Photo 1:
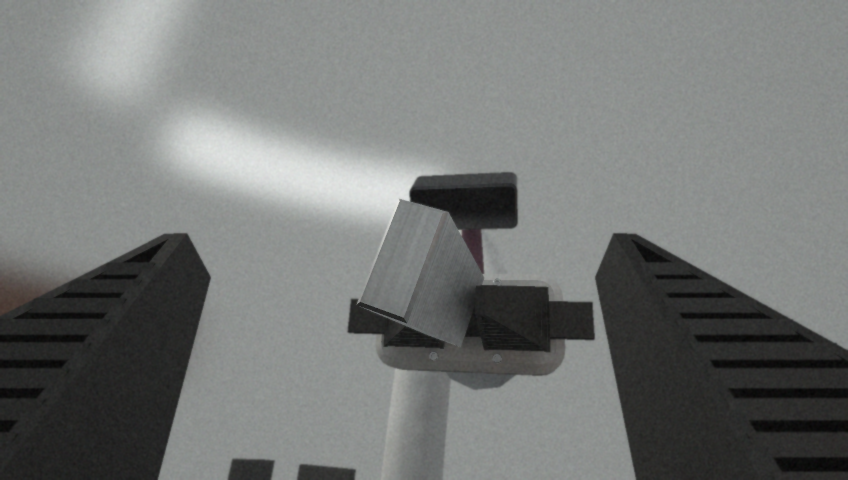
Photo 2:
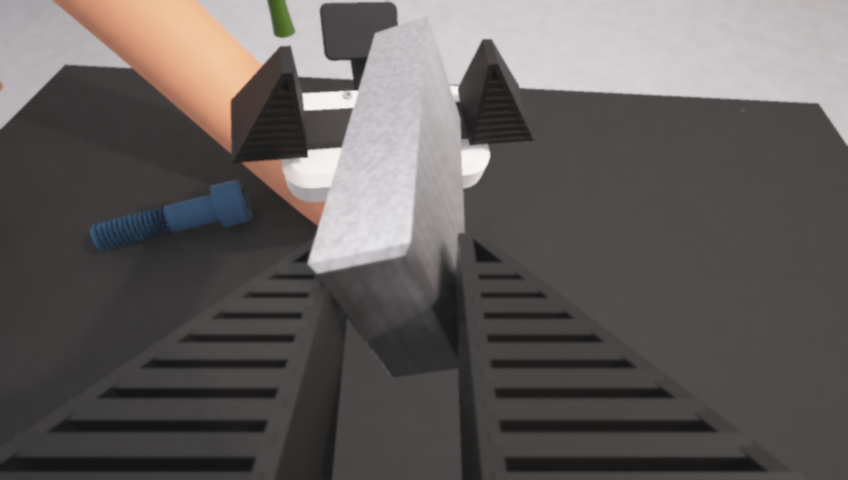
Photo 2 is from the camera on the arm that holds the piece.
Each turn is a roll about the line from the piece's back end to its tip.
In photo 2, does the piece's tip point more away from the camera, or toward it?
away
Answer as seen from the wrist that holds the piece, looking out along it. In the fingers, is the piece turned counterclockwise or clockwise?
counterclockwise
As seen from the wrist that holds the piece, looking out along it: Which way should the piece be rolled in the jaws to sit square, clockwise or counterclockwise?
clockwise
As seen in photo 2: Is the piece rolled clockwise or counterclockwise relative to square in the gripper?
counterclockwise
